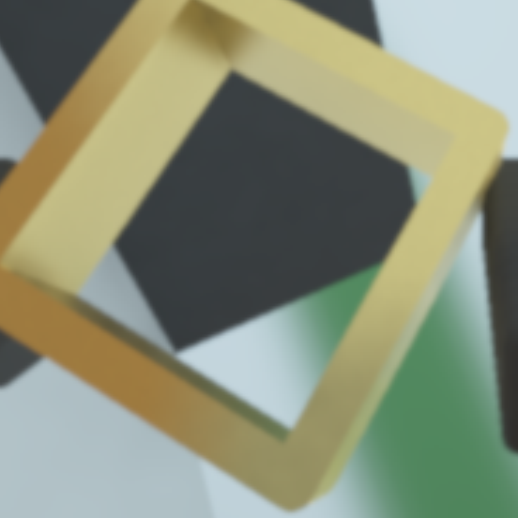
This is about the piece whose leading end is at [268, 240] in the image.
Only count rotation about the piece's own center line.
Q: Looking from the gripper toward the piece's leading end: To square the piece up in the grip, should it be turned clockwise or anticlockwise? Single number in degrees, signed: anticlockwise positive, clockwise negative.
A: 29
